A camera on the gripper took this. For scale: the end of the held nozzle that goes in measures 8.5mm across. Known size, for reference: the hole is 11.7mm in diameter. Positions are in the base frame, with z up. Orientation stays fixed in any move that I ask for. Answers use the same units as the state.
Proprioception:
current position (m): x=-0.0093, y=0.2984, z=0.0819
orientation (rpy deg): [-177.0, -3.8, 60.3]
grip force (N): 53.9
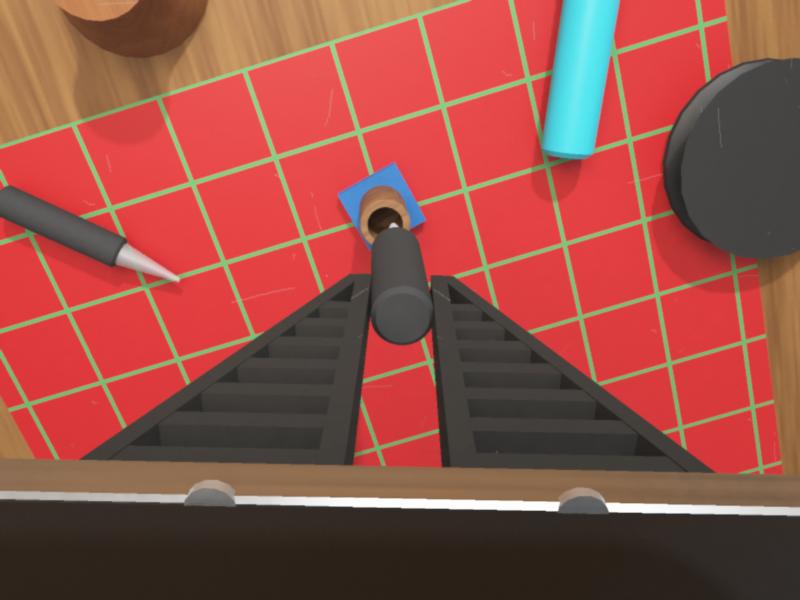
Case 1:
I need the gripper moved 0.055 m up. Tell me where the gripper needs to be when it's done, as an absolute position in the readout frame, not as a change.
x=-0.0093, y=0.2984, z=0.1369
